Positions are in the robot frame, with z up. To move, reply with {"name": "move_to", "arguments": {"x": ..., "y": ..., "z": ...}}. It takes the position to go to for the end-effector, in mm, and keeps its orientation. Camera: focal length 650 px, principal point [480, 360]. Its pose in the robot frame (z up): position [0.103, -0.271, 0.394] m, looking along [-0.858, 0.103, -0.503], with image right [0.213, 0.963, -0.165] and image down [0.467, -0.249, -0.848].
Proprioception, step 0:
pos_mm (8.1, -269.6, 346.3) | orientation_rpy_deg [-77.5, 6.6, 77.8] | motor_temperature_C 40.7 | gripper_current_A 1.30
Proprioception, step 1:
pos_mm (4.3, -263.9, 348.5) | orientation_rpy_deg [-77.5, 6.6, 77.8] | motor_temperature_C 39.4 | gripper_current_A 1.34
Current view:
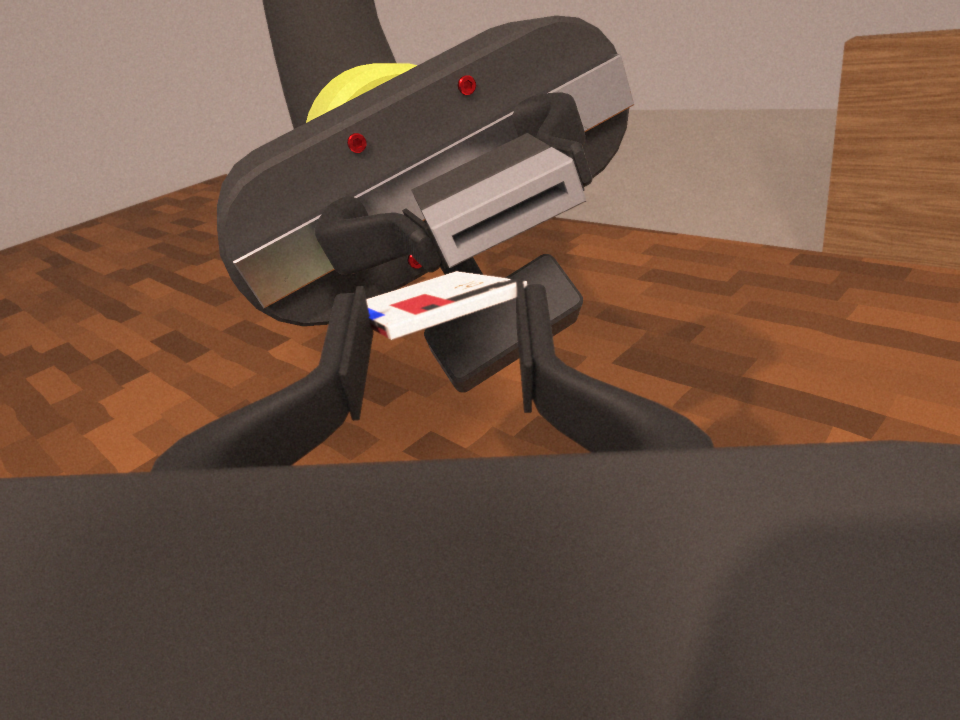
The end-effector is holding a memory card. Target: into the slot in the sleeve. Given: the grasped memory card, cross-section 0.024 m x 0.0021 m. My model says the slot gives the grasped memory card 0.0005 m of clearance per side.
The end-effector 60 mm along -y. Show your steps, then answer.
Now at (4.3, -263.9, 348.5)
Move by (0.0, -60.0, 0.0)
x: 4.3 + 0.0 = 4.3
y: -263.9 - 60.0 = -323.9
z: 348.5 + 0.0 = 348.5
So: {"name": "move_to", "arguments": {"x": 4.3, "y": -323.9, "z": 348.5}}
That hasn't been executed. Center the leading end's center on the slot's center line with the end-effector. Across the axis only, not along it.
{"name": "move_to", "arguments": {"x": 4.2, "y": -239.3, "z": 358.1}}
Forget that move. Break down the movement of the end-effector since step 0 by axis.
(-3.8, 5.7, 2.2)
